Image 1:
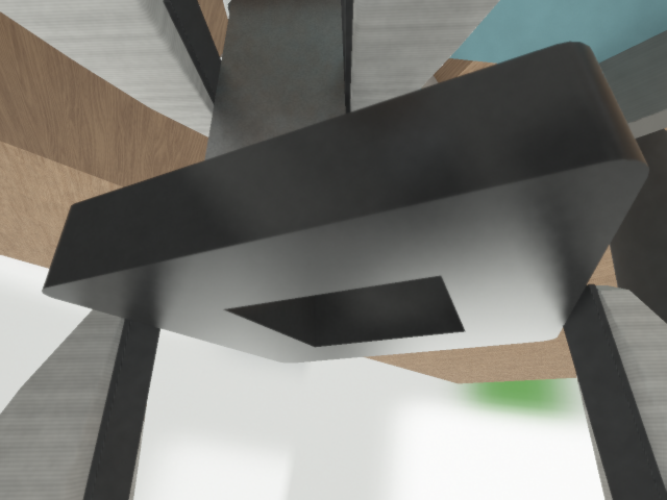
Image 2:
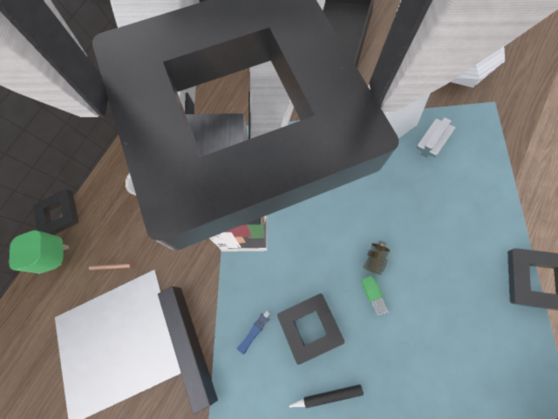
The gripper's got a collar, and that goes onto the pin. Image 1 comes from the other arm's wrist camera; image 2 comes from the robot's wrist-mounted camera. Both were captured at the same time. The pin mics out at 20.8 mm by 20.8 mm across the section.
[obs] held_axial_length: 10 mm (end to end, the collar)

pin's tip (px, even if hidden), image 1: (285, 200)
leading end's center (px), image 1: (356, 254)
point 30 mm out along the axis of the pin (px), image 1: (276, 386)
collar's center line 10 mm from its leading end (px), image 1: (359, 318)
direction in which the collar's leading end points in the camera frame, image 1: [-0.02, -0.90, 0.43]
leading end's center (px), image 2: (242, 115)
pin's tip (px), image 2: (206, 145)
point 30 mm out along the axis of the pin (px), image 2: (171, 68)
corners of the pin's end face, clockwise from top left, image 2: (173, 114), (243, 113), (242, 178), (167, 179)
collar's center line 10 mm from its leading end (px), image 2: (236, 89)
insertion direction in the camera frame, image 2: [0.01, 0.30, 0.95]
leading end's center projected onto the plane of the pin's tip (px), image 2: (246, 138)
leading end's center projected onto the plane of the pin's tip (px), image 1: (353, 192)
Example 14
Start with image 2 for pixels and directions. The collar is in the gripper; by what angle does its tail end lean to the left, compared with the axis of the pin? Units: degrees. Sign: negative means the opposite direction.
0
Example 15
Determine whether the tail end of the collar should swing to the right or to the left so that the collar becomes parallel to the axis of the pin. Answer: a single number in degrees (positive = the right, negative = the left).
0
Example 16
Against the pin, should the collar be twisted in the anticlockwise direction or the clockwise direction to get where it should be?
clockwise
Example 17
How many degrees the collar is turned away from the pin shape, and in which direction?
21° counterclockwise
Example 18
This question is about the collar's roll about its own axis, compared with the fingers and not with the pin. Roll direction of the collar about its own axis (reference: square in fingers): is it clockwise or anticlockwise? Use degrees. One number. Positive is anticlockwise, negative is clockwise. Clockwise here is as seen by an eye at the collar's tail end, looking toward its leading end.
21
